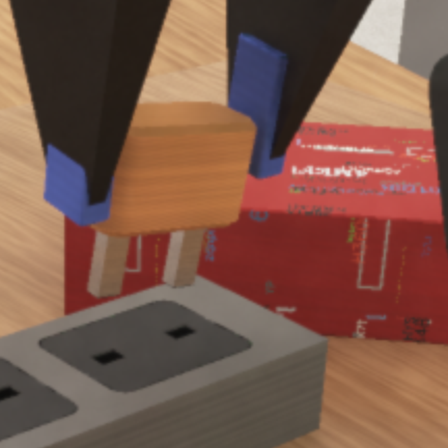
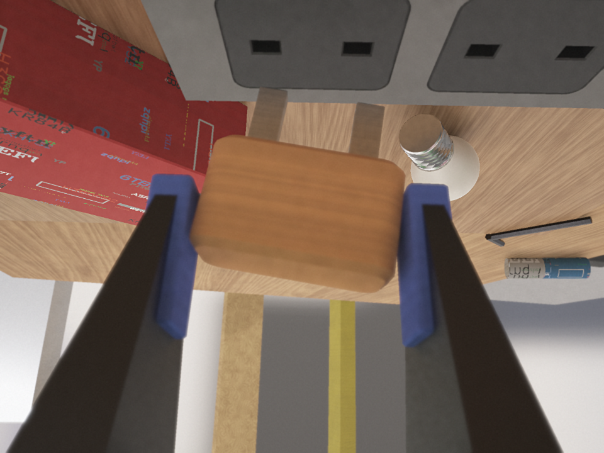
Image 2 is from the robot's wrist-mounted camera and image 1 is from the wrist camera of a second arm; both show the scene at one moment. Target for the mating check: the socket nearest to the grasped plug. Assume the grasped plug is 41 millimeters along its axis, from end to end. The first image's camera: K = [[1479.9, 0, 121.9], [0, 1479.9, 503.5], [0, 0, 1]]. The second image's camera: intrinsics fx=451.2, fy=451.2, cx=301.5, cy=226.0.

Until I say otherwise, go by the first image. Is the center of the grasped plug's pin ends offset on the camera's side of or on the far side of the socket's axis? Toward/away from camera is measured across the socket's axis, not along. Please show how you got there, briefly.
The first image: leading end at (141, 289), socket at (145, 343)
The second image: leading end at (321, 100), socket at (311, 48)
Let g be the gap along the axis, d the offset away from the first image's camera, and s the offset to the right in the first image
s ≈ -1.3 mm
In the first image it looks 12.2 mm out along the axis: 0.9 g + 0.44 d = 12.2
In the second image it looks 2.7 mm across the axis (right is positive): -0.64 d - 0.76 s = 2.7
Solving: g = 14.9 mm, d = -2.7 mm
Answer: camera's side
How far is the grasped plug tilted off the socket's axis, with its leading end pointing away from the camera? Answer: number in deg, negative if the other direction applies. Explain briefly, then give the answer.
Leading end at (141, 289)
30 mm back along its center line: (164, 161)
If it were straight, that would be at (144, 162)
The difference has a component of 2.6 px away from the camera
At about 1.56 px/mm, that's 2.6 / 1.56 = 1.7 mm
Its back end leans asin(1.7 / 30) = 3° that way, so its leading end points towards the camera
Answer: -3
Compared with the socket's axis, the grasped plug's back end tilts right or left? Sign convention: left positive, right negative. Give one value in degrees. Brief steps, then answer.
Leading end at (141, 289)
30 mm back along its center line: (164, 161)
If it were straight, that would be at (144, 162)
The difference has a component of 19.7 px right
At about 4.6 px/mm, that's 19.7 / 4.6 = 4.3 mm
Its back end leans asin(4.3 / 30) = 8° that way, so its leading end points left
Answer: -8
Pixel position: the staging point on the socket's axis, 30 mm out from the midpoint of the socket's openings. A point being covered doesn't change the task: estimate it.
(149, 222)
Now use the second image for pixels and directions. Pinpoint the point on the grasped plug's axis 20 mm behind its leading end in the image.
(307, 178)
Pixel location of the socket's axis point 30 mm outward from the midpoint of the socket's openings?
(308, 162)
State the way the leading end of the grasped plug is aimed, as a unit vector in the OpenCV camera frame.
[0.17, -0.93, 0.34]
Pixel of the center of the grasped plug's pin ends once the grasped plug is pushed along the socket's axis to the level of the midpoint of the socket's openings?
(322, 45)
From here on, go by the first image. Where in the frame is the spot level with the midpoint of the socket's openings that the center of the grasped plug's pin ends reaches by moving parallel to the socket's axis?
(139, 348)
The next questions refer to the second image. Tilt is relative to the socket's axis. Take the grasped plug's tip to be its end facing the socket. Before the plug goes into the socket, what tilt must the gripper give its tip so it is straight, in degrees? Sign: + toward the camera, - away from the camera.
+3°
